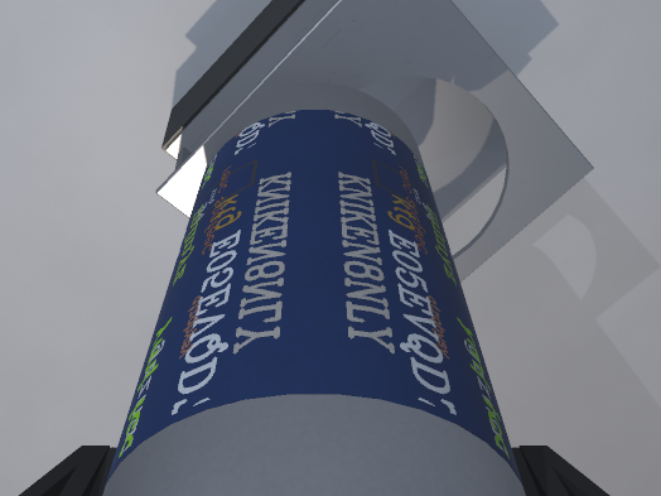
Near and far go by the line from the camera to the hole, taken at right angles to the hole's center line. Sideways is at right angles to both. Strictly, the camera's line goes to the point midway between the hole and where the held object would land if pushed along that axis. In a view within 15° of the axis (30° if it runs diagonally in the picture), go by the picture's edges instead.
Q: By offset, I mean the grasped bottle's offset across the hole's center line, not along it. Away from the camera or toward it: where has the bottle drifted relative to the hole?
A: Toward it
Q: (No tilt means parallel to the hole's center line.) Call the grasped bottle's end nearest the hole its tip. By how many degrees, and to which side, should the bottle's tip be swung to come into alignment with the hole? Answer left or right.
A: 9 degrees, left
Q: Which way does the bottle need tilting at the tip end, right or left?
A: Left
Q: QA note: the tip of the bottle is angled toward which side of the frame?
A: Right
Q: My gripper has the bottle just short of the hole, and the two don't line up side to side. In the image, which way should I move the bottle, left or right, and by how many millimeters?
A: Right, 22 mm
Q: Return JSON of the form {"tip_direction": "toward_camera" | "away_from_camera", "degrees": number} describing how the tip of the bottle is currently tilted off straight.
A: {"tip_direction": "toward_camera", "degrees": 2}
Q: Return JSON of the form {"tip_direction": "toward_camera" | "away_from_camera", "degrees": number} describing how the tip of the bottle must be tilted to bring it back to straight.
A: {"tip_direction": "away_from_camera", "degrees": 2}
